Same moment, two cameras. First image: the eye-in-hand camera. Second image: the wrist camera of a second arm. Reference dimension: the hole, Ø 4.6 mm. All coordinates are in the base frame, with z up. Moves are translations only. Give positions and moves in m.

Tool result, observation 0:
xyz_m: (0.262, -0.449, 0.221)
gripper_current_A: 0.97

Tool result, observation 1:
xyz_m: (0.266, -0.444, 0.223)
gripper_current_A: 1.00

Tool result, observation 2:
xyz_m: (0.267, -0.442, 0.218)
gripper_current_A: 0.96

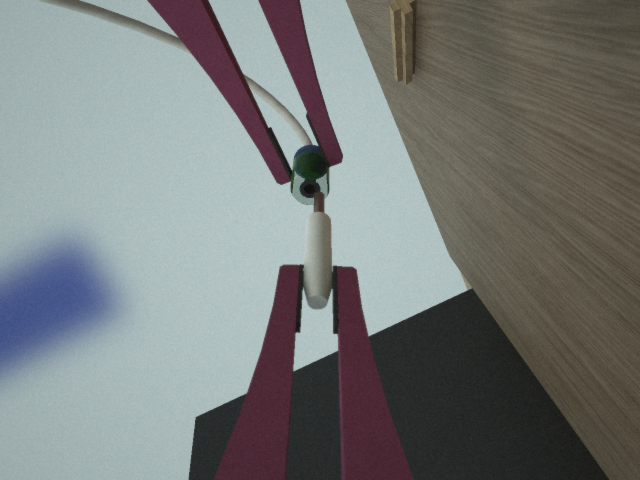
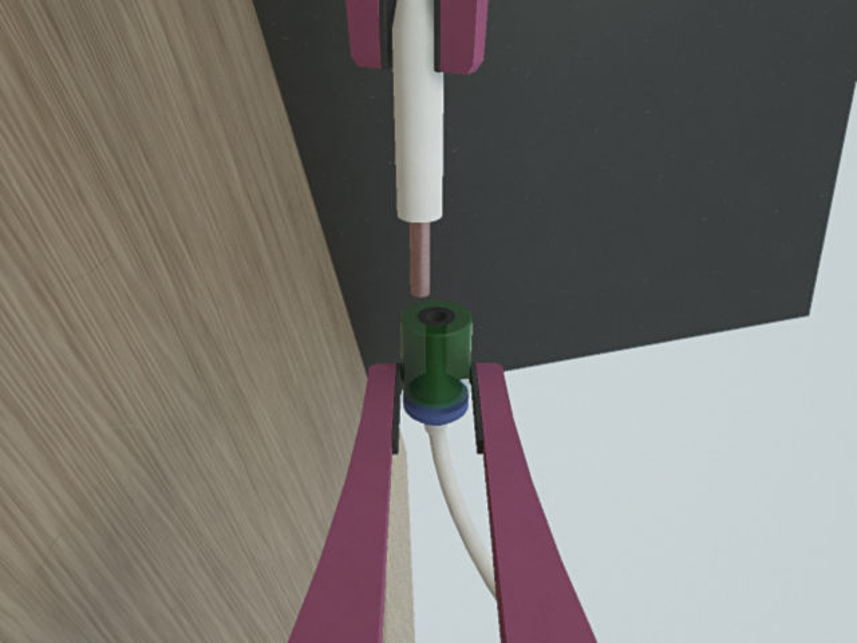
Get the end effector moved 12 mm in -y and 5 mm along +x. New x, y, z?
(0.272, -0.454, 0.218)
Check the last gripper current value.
0.96 A
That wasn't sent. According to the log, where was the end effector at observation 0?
(0.262, -0.449, 0.221)
